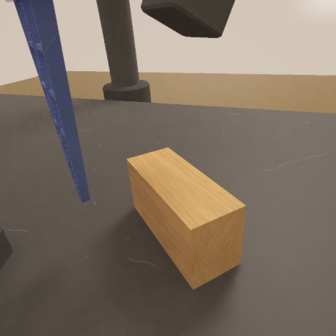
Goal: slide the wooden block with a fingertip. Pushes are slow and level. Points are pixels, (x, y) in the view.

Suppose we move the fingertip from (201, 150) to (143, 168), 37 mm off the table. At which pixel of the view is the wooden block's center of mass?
(178, 206)

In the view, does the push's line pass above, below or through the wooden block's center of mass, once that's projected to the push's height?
Above it

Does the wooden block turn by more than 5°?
Yes
